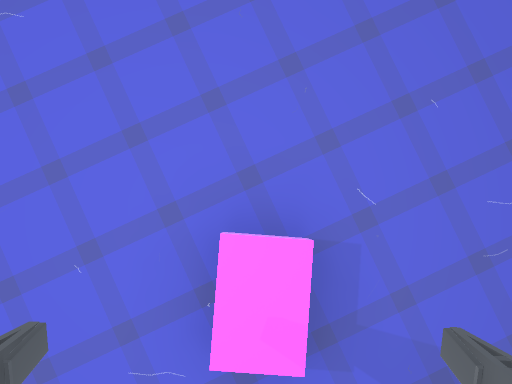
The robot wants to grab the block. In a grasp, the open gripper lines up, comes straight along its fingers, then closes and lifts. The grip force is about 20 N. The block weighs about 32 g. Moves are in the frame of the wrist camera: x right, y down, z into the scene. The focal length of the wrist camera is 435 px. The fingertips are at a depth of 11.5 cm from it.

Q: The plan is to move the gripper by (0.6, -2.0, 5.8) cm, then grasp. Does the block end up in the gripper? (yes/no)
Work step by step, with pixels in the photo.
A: Open fingertips: (133, 236) and (394, 241)
Their height above the table: 1.5 cm
Way in: clear.
The fingers overlap it by 0.5 cm from their tips.
Width at the pads: 3.6 cm
Once gripped, the pads press on it head-on.
Weight: about 32 g
Center of mass: (261, 300)
The pads can hold that.
Answer: yes

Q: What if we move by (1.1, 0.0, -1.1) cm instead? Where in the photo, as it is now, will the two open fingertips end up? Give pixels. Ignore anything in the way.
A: (72, 352) and (508, 357)

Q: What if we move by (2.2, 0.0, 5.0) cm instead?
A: (170, 292) and (443, 296)

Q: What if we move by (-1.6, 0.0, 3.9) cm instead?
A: (55, 299) and (349, 303)
